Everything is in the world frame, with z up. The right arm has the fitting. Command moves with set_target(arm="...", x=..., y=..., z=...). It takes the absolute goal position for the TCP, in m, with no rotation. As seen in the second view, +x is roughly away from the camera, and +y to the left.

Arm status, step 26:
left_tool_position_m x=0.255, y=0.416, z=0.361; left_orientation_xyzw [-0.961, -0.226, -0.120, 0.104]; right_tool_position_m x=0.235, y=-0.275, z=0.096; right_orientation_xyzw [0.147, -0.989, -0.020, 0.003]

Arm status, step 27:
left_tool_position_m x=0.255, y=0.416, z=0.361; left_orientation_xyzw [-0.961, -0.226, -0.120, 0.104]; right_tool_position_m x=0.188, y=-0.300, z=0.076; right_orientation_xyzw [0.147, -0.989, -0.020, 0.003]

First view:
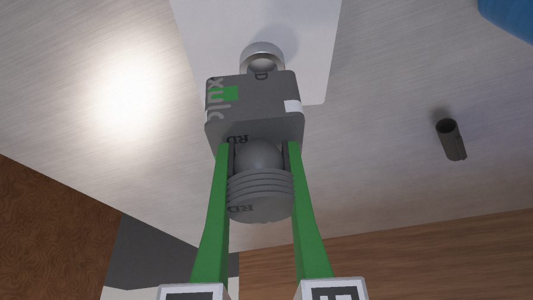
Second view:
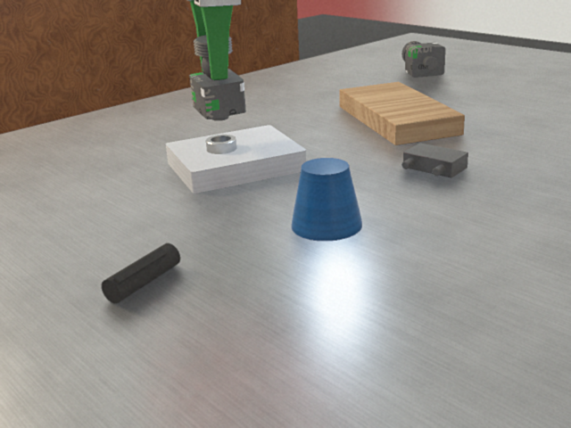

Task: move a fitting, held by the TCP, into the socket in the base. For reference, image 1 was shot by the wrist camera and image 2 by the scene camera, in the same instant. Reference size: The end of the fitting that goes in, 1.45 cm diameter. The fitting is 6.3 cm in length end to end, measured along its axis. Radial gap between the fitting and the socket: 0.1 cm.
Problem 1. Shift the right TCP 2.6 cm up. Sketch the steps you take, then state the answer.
Now at x=0.188, y=-0.300, z=0.076
Move by x=0.000, y=0.000, z=0.026
x: 0.188 + 0.000 = 0.188
y: -0.300 + 0.000 = -0.300
z: 0.076 + 0.026 = 0.102
Final answer: set_target(arm="right", x=0.188, y=-0.300, z=0.102)
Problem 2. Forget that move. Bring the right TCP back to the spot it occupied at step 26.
set_target(arm="right", x=0.235, y=-0.275, z=0.096)
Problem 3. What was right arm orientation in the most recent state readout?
[0.147, -0.989, -0.020, 0.003]
